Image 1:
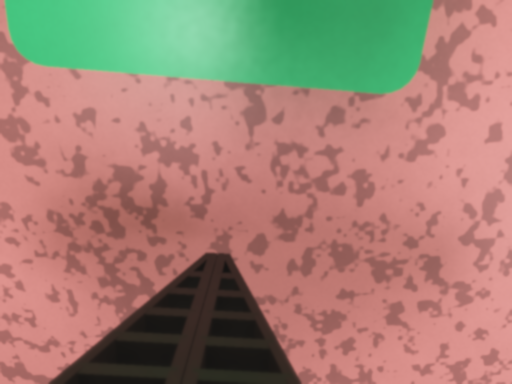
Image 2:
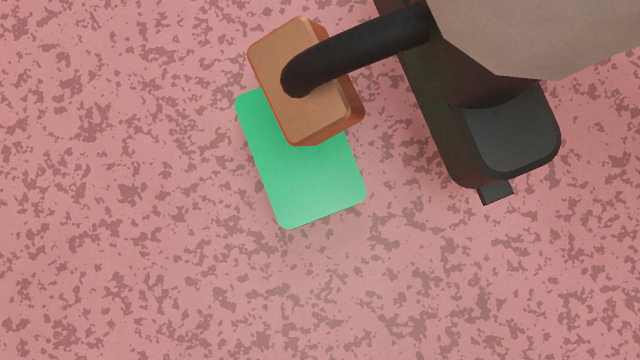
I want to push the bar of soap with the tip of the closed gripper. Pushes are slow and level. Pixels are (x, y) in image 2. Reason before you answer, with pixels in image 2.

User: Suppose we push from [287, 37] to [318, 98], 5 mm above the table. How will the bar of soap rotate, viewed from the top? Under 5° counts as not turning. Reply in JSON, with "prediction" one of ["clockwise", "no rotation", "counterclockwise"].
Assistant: Center of mass: [300, 150]
Looking along the push, its line passes 24 mm left of the center of mass.
Pushing on the left turns it clockwise.
Answer: {"prediction": "clockwise"}
